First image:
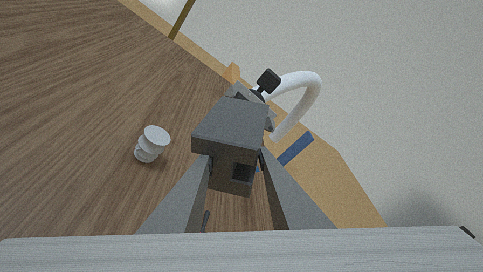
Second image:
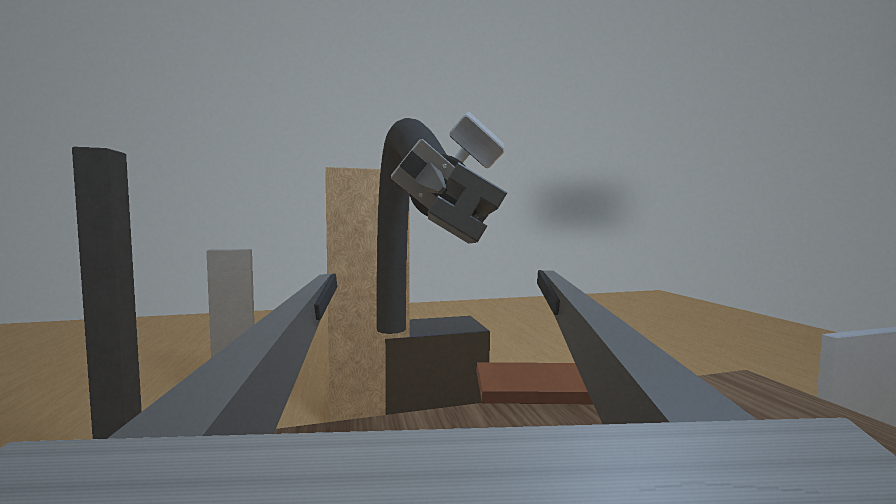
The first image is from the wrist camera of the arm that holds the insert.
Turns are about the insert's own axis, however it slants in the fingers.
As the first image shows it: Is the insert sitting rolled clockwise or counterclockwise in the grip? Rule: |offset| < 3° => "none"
Clockwise
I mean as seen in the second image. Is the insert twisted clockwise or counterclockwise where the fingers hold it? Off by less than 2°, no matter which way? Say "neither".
Counterclockwise
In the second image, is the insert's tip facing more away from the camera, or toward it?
Toward
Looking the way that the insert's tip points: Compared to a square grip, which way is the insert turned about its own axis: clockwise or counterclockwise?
Clockwise
